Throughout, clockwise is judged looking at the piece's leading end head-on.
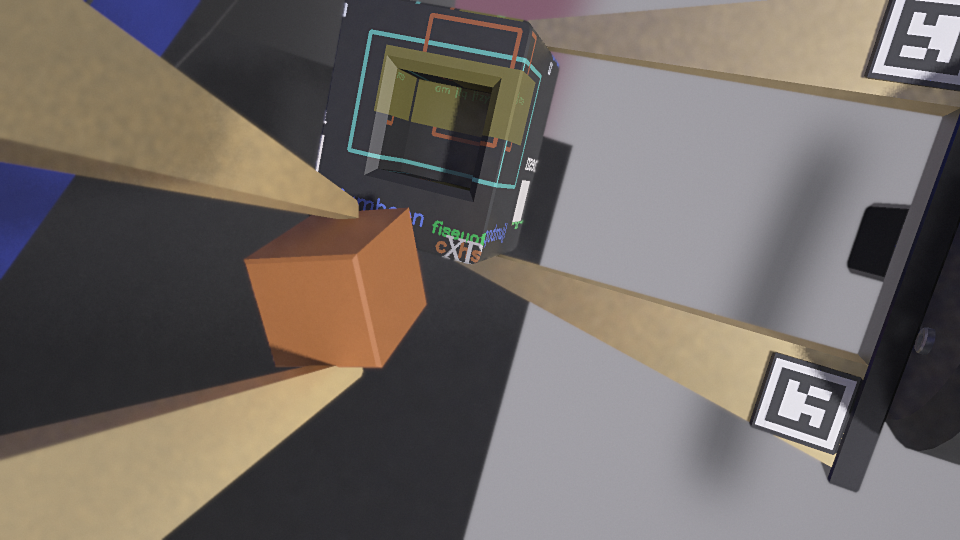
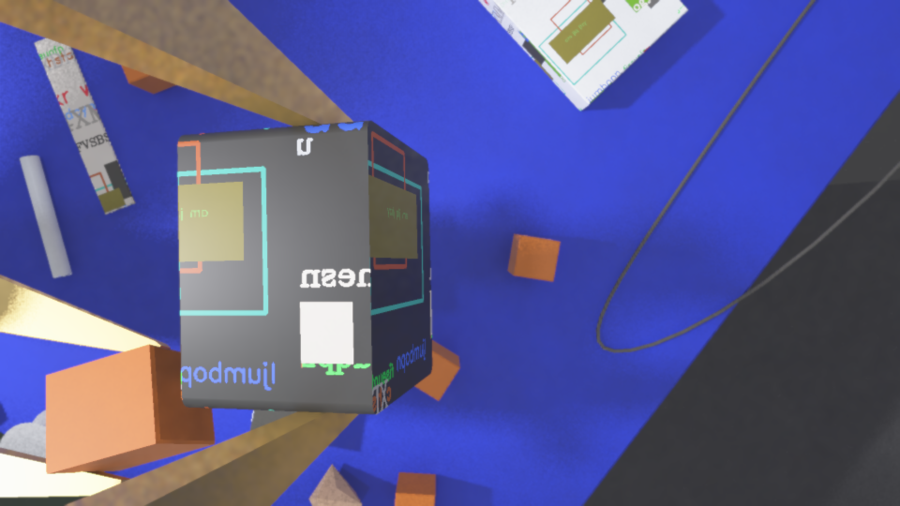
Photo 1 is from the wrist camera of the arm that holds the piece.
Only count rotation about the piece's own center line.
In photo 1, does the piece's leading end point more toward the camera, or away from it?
Away
